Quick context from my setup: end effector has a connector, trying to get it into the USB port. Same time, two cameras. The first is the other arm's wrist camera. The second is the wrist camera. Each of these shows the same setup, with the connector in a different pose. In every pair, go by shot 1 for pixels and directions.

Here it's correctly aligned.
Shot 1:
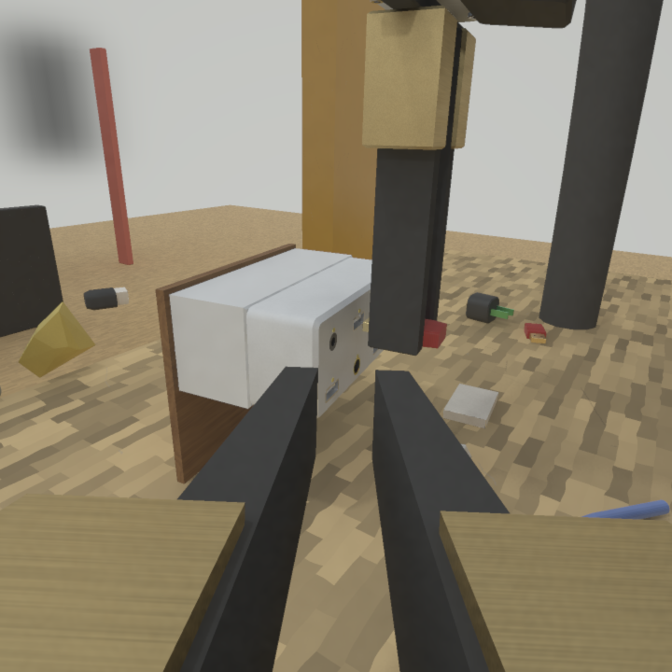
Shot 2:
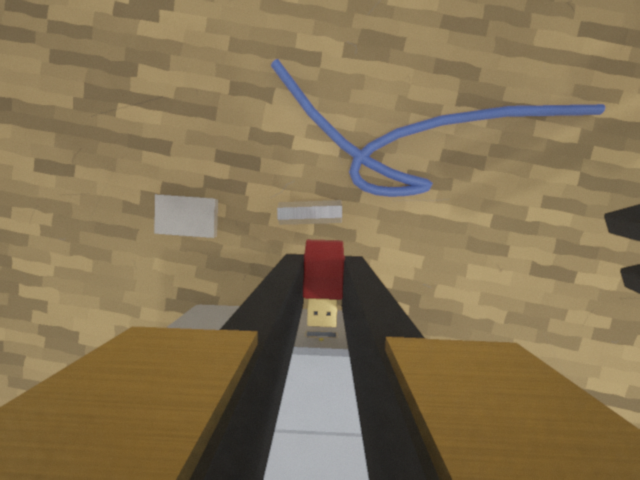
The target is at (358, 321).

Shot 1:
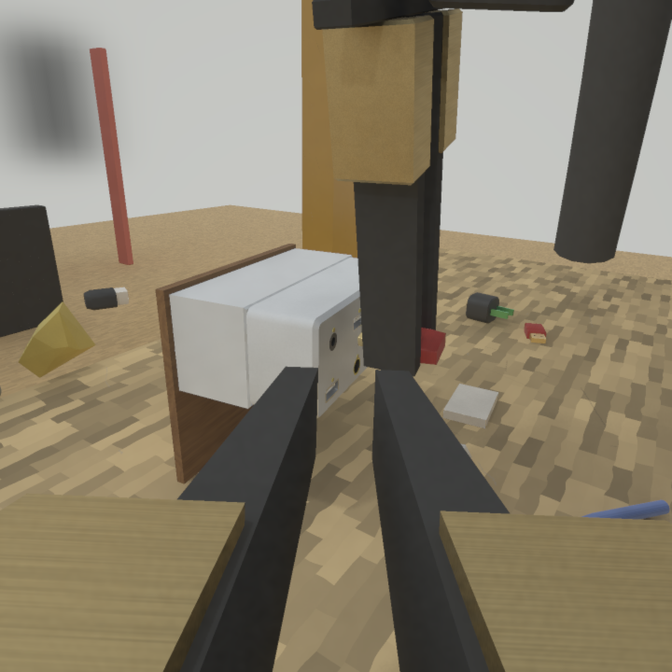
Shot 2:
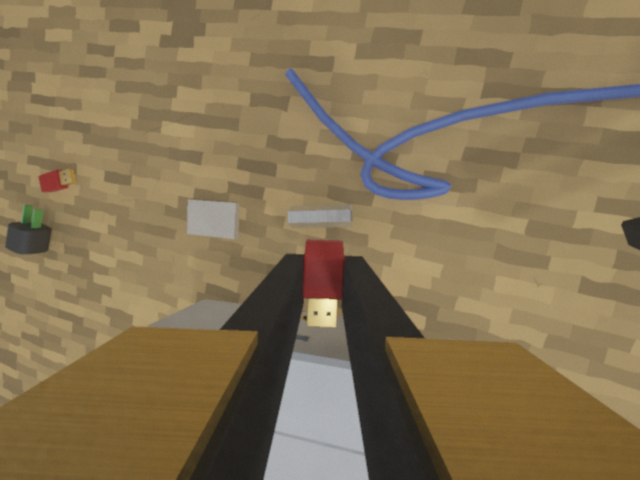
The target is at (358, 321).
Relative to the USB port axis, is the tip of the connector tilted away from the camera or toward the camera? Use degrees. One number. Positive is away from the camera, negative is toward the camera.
0
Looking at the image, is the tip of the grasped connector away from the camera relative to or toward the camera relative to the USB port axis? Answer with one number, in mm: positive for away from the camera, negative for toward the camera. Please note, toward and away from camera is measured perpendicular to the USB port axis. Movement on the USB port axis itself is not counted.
-10.1
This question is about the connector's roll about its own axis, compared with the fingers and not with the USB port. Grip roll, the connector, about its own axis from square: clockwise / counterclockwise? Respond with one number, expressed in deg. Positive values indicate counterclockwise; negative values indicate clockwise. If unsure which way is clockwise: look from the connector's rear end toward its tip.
0
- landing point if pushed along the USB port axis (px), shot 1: (349, 331)
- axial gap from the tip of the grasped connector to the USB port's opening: 6.5 mm

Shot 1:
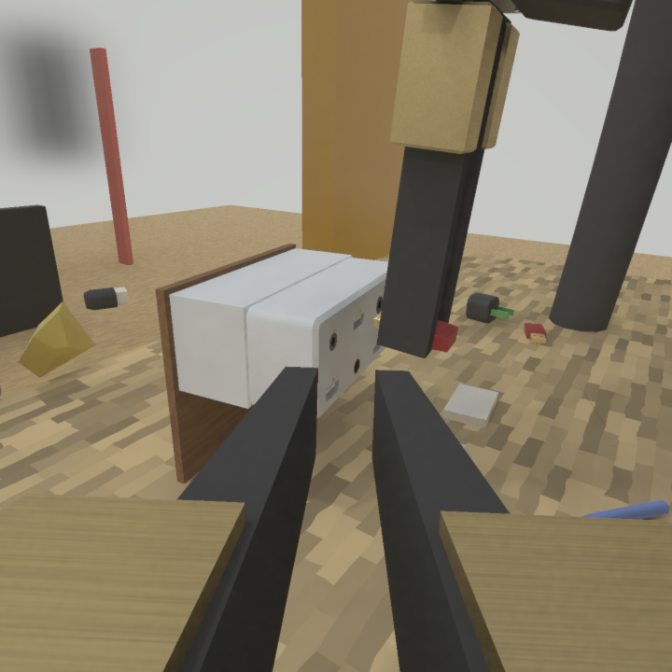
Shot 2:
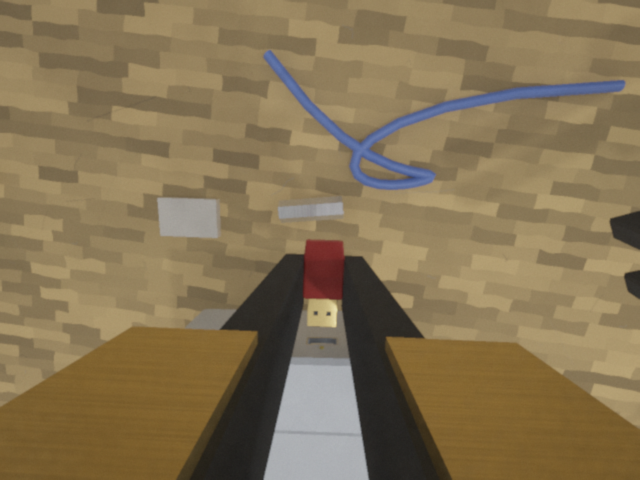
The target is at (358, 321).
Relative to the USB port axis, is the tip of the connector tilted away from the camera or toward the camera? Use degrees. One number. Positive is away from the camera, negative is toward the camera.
0
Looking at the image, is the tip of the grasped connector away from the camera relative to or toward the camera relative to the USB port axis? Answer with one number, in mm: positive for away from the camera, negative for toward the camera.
-1.1
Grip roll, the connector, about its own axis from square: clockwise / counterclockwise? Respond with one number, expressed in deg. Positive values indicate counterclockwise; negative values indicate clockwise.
0
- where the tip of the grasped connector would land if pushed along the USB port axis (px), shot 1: (358, 315)
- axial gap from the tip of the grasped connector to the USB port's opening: 9.4 mm

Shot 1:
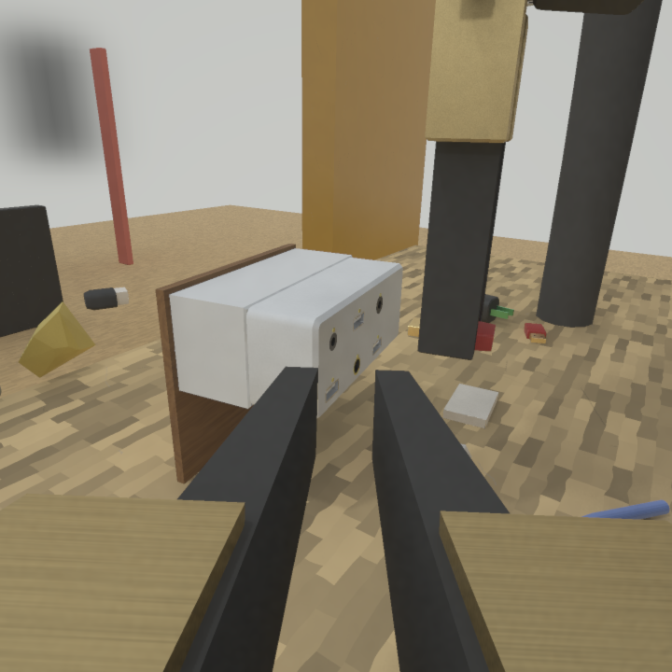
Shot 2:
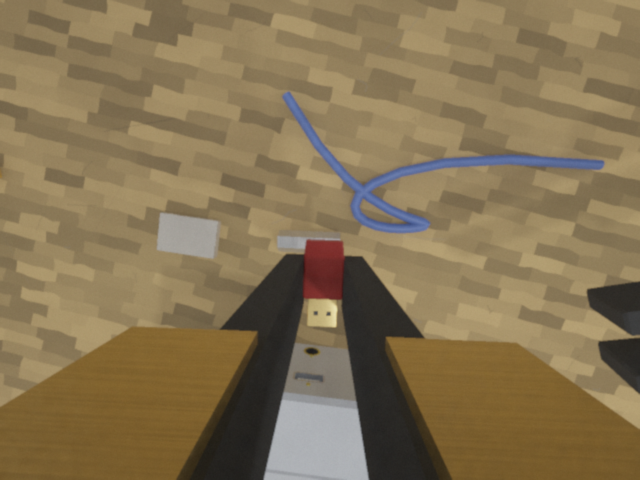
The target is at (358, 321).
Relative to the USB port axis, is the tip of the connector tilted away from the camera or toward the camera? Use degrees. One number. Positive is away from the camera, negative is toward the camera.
-4
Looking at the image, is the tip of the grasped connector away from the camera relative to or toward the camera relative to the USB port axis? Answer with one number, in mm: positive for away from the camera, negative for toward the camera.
-3.8
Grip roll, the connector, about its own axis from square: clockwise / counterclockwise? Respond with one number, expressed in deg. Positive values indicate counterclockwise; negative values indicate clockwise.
0
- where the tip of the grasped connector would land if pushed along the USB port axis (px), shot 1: (356, 316)
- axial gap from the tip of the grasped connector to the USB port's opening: 25.7 mm

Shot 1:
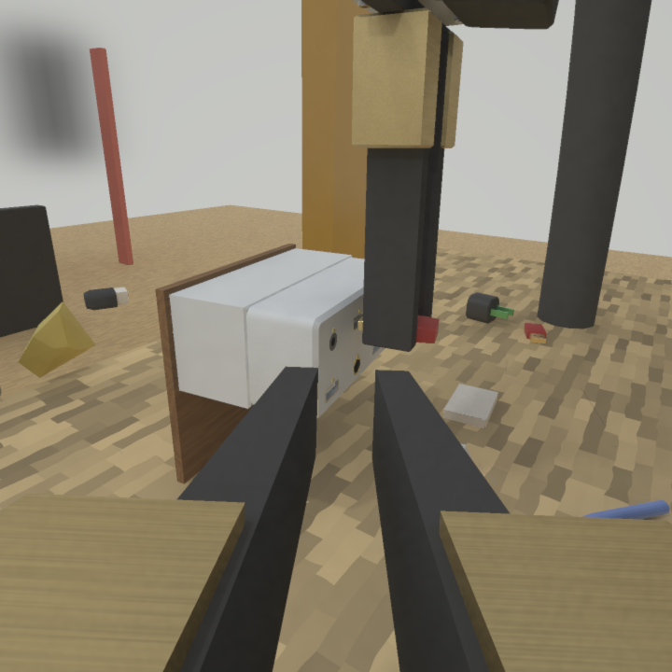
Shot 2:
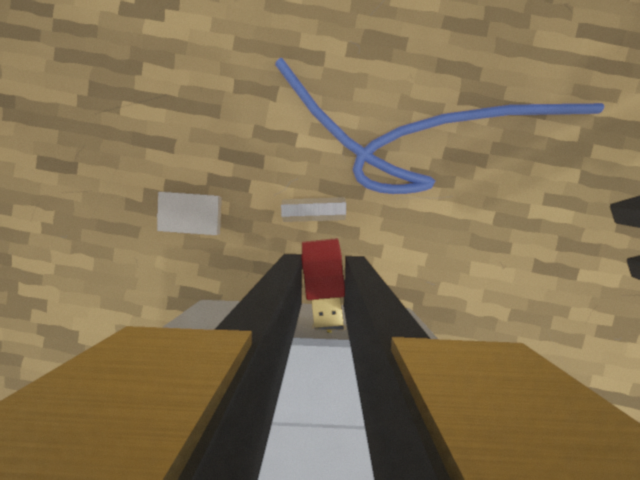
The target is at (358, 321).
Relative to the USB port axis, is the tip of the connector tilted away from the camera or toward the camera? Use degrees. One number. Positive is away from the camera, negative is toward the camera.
-7
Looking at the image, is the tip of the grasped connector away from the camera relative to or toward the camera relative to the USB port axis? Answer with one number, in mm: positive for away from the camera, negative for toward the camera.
0.1
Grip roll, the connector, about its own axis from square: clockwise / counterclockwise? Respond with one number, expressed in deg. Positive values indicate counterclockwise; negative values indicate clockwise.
0
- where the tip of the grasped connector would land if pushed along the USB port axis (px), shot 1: (358, 321)
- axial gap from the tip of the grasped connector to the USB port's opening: 0.9 mm
